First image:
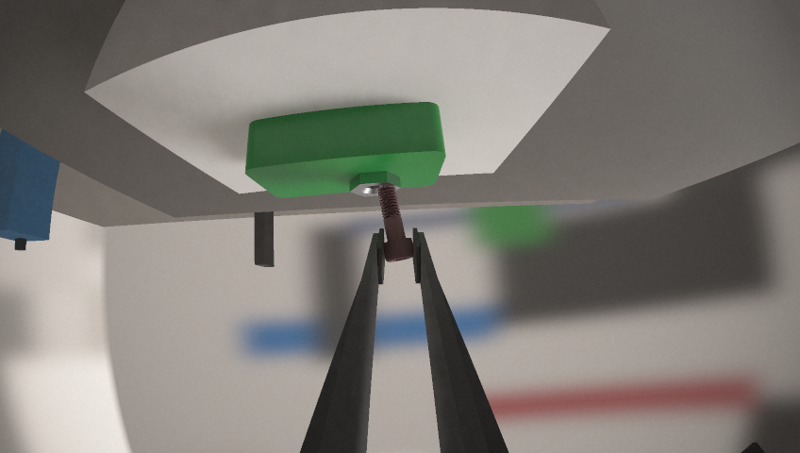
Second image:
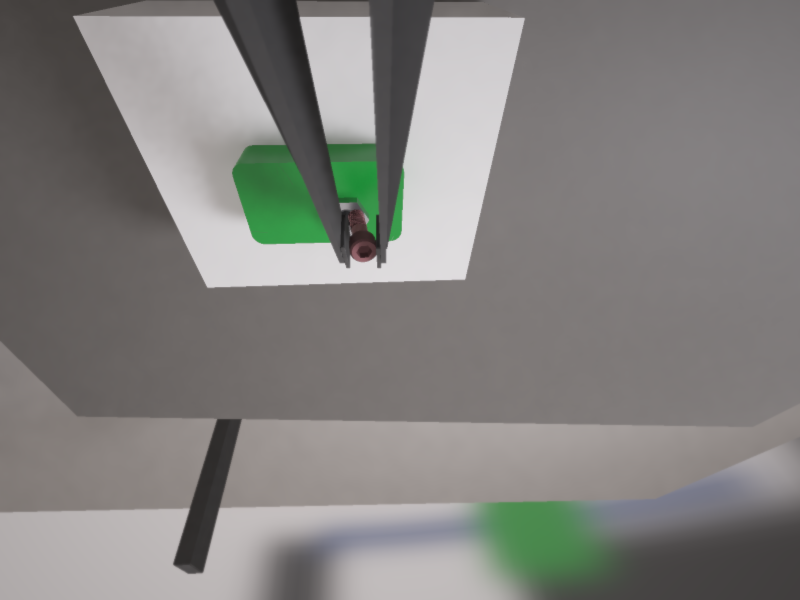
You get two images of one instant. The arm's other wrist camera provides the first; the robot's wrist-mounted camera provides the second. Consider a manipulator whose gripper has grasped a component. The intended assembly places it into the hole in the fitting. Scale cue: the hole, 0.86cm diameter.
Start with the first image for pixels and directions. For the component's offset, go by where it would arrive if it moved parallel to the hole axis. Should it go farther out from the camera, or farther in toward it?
Farther out from the camera, 2.9 mm.
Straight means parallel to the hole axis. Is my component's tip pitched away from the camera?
Yes.
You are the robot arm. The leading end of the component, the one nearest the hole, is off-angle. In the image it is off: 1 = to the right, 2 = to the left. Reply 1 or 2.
2
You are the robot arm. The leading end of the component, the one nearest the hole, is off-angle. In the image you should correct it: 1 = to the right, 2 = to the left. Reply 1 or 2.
1
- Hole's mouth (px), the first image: (375, 189)
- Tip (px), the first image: (386, 188)
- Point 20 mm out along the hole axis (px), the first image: (378, 234)
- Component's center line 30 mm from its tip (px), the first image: (400, 256)
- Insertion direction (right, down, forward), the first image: [-0.08, -0.98, 0.18]
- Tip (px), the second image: (356, 216)
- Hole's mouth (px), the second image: (346, 220)
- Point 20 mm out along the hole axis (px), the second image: (345, 243)
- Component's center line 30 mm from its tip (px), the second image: (363, 250)
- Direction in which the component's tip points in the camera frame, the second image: [-0.18, -0.68, 0.71]
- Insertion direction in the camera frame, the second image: [-0.06, -0.71, 0.70]
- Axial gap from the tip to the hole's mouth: 0.6 mm
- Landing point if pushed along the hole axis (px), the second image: (356, 215)
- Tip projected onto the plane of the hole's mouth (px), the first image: (386, 187)
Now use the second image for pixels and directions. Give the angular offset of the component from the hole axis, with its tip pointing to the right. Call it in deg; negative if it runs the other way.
-6.8
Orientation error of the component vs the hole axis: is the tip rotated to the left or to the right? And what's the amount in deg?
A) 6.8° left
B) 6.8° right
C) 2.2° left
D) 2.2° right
A
